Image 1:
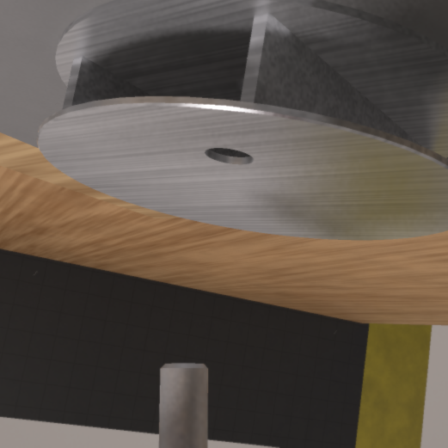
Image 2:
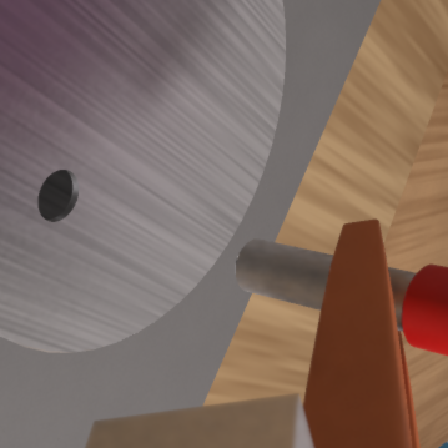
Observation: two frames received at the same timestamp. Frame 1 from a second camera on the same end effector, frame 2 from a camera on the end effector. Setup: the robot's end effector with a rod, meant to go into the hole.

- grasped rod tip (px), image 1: (184, 363)
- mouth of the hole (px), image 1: (229, 156)
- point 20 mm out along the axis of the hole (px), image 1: (213, 253)
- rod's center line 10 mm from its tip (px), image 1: (183, 418)
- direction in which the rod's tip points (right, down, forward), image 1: [0.00, -0.97, 0.24]
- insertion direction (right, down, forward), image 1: [0.16, -0.97, 0.21]
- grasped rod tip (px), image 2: (249, 264)
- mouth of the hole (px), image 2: (58, 195)
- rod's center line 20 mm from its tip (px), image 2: (346, 287)
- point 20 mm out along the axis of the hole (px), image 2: (141, 225)
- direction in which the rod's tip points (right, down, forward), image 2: [-0.83, -0.16, 0.54]
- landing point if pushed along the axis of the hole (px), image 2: (70, 199)
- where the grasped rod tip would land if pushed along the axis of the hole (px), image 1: (218, 158)

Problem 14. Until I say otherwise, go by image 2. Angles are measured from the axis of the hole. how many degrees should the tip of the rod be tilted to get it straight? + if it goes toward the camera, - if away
+7°

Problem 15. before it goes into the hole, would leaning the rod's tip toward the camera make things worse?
no

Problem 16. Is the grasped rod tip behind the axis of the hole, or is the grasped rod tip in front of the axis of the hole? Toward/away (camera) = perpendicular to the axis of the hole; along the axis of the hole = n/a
behind

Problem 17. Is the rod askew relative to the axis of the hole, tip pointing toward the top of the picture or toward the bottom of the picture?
down
